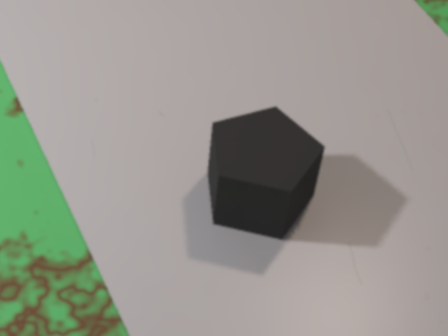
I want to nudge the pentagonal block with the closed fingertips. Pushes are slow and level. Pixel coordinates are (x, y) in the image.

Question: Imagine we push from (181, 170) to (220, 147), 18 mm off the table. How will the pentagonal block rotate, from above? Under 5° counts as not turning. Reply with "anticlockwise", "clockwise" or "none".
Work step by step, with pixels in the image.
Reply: In the image, it goes mostly right.
The center of mass is at (260, 172). Projected to the push's height, it's at (259, 176).
The push's line passes above the center of mass.
Pushing right, above the center of mass, turns it clockwise.
Answer: clockwise
